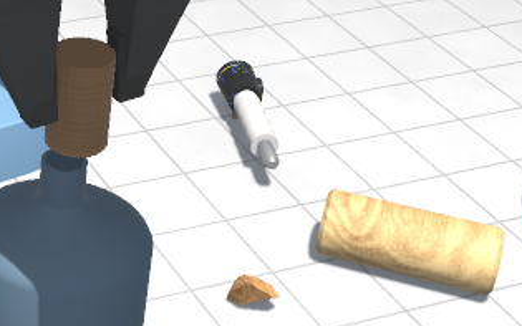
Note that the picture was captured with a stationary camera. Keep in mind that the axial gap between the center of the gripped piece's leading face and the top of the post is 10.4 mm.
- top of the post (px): [64, 159]
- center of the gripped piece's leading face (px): [75, 140]
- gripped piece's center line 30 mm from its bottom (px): [83, 55]
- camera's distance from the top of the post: 43.3 cm
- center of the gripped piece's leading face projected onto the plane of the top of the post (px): [73, 168]
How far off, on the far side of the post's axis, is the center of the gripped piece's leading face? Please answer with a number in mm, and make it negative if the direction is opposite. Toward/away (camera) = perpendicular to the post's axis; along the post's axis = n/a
-4.6
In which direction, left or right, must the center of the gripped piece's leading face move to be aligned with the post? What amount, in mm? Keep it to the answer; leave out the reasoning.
left, 3.0 mm
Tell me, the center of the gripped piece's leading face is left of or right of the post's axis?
right
